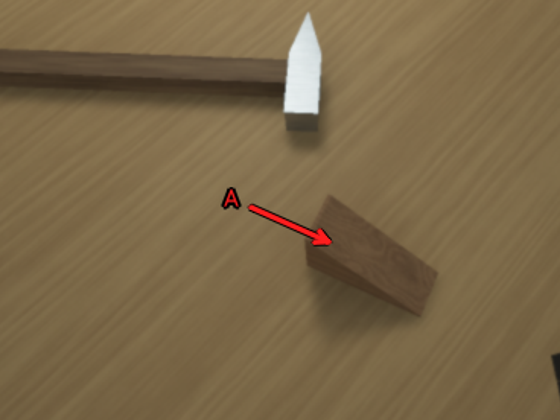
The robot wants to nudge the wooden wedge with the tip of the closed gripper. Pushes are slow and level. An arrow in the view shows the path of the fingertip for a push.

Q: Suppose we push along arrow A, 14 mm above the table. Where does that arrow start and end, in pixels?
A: From (251, 207) to (328, 241)

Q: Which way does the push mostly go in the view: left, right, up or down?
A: right

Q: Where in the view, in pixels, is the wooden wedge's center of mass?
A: (357, 254)

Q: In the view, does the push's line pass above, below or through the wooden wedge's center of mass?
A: Through it

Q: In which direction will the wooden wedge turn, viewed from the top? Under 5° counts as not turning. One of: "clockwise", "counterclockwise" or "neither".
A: neither
